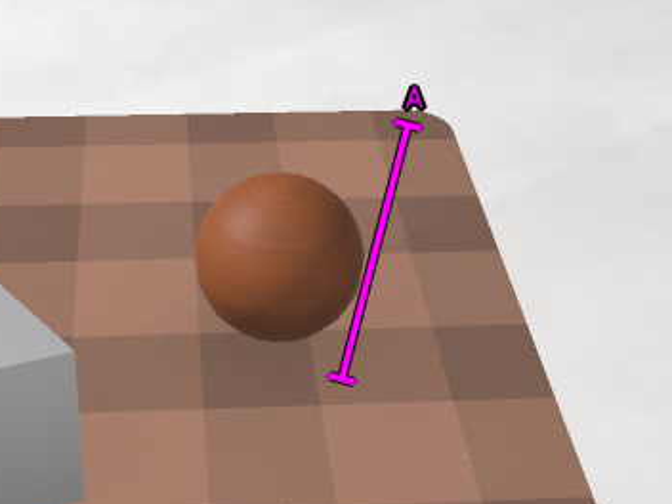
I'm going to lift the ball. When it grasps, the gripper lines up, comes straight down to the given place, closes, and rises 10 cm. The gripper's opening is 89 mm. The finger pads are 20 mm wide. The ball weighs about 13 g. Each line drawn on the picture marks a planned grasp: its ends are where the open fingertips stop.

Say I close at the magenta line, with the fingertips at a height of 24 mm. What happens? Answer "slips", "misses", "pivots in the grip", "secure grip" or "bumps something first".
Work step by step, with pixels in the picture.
Open fingertips: (341, 378) and (407, 125)
Way in: clear.
The fingers overlap it by 7 mm from their tips.
They meet a corner or a slope.
That's too steep for friction to hold.
Answer: slips
